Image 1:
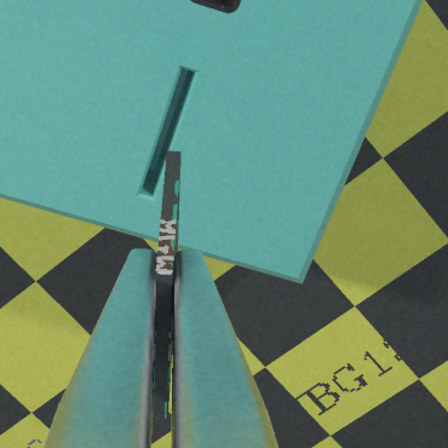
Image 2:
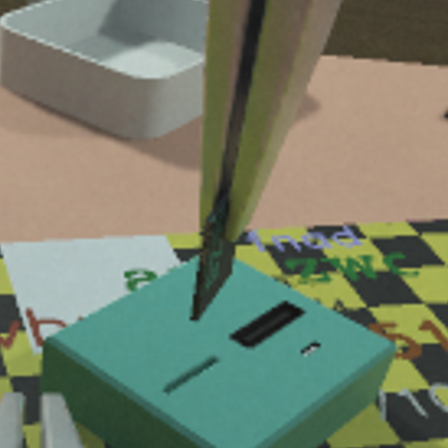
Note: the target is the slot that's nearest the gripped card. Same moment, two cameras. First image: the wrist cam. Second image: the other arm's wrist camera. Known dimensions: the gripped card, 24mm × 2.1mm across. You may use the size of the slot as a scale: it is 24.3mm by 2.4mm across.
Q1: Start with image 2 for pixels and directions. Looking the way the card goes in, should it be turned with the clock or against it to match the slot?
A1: With it
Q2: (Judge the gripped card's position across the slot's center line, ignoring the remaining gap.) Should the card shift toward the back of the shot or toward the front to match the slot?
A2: Toward the back
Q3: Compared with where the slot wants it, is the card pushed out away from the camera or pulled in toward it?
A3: Pulled in
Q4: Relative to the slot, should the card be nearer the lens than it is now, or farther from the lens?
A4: Farther
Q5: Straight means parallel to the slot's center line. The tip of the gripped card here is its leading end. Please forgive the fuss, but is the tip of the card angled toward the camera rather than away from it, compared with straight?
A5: No
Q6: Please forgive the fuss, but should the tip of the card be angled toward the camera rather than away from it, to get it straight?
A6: Yes
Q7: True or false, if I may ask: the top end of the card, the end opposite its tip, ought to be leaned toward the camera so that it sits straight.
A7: False
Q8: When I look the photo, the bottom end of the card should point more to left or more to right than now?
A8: left
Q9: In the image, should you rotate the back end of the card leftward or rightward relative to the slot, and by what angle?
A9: Rightward, 3°
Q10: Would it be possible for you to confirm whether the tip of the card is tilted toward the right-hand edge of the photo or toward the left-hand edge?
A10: It is tilted toward the right-hand edge.
